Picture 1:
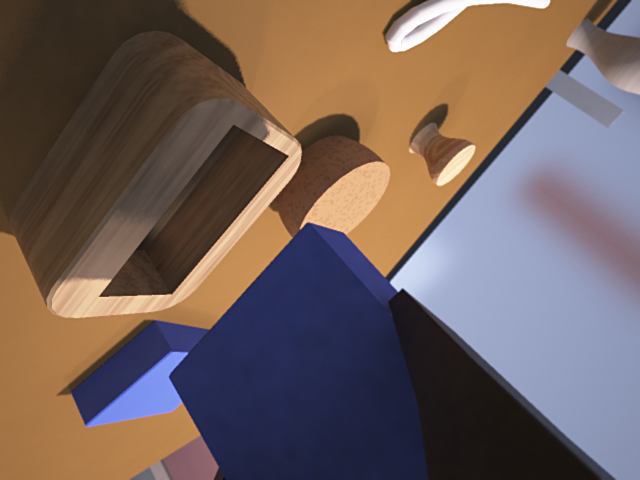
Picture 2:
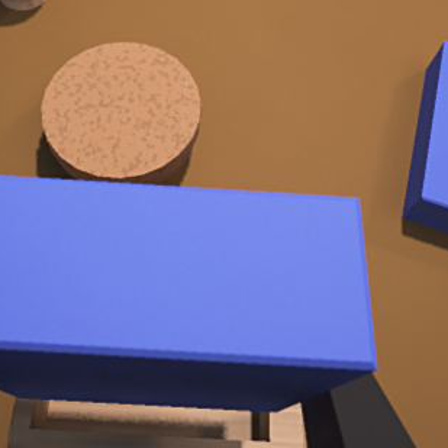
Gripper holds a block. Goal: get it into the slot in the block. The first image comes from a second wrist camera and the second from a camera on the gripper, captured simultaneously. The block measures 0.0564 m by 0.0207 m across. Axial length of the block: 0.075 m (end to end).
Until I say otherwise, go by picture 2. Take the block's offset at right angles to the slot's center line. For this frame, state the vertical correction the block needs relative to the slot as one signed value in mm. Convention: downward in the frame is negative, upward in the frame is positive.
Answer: -1.6 mm
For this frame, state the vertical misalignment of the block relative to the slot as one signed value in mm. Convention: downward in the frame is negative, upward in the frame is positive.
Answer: +1.6 mm
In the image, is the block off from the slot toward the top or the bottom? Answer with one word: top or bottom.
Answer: top
